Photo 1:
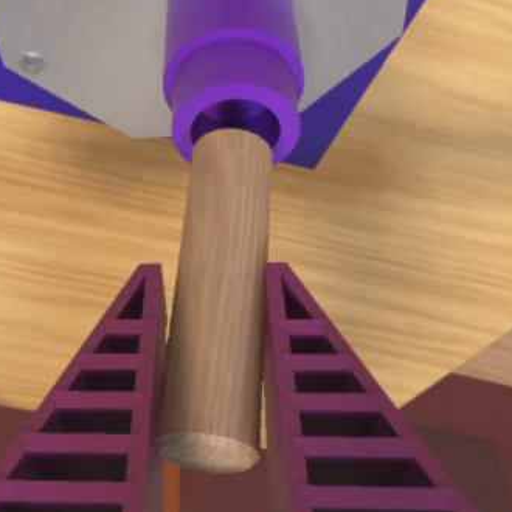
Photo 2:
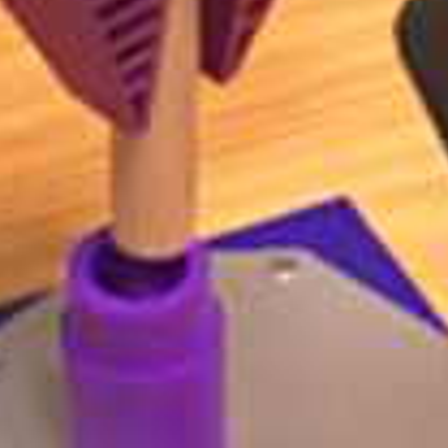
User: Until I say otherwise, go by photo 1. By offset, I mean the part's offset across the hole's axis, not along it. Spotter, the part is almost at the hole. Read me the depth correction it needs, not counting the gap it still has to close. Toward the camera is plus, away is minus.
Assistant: -3.3 mm

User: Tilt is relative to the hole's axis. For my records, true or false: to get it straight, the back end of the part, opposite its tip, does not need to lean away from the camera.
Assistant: True

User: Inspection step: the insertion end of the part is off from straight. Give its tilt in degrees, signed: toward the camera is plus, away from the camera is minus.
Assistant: 3.1°

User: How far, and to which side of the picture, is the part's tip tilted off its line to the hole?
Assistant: 5.8° to the right

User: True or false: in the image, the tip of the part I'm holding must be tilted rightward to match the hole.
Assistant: False

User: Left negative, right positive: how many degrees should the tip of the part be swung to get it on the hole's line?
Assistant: -5.8°
